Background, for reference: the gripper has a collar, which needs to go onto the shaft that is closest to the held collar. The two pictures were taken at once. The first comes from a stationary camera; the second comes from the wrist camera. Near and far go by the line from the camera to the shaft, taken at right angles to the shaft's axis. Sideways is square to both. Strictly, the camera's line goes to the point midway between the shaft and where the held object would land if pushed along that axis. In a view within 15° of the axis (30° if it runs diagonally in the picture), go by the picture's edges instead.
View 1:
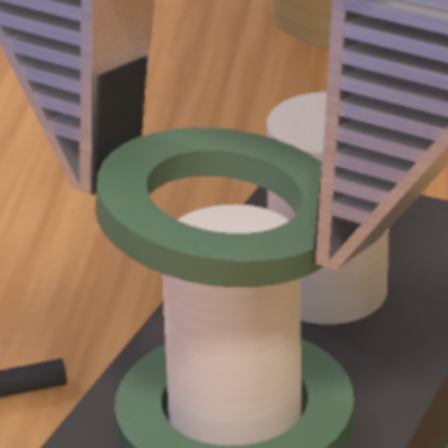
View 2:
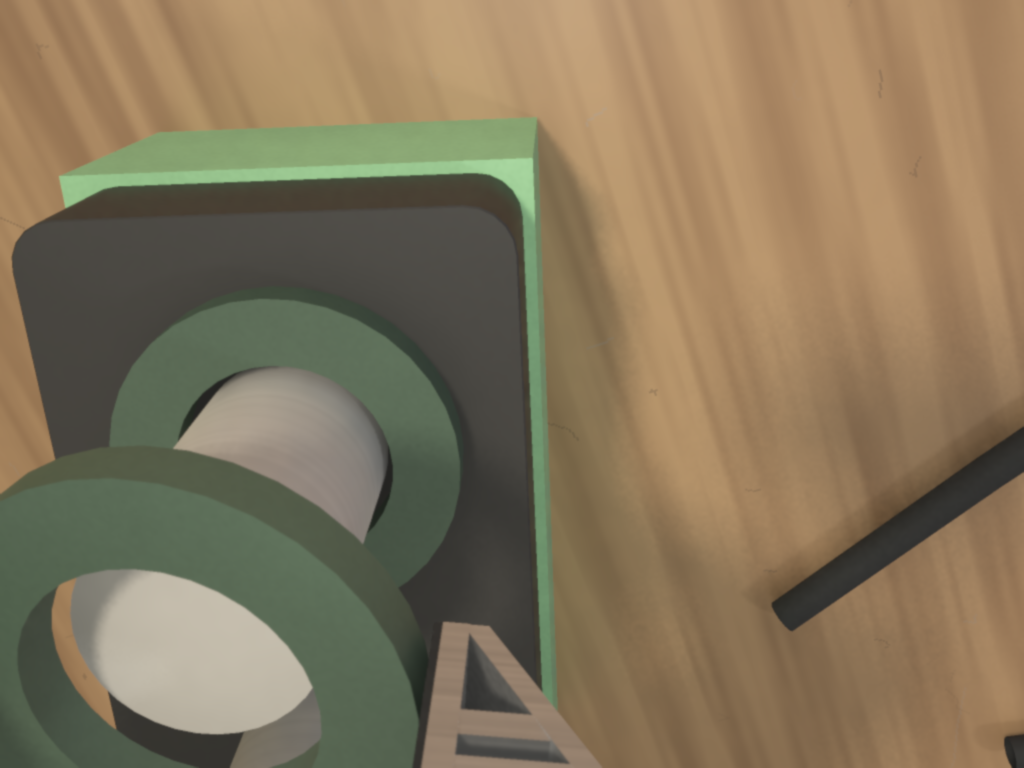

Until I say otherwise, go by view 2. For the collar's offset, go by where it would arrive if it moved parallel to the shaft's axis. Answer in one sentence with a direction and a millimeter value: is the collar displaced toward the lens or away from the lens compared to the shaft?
It is displaced 1.4 mm toward the lens.

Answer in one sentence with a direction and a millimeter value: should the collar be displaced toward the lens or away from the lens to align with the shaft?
It should be displaced 1.4 mm away from the lens.

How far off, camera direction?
1.4 mm too close to the camera.

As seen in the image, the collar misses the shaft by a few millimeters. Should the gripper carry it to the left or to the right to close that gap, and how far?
To the left, 0.9 mm

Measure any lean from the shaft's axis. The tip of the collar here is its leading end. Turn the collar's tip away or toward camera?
away

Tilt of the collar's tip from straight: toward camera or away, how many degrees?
Toward, 7.0°

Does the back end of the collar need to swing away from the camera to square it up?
No

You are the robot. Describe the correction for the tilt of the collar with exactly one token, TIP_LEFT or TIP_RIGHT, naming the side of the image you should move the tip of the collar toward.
TIP_LEFT

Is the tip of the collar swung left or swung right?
It's swung right.
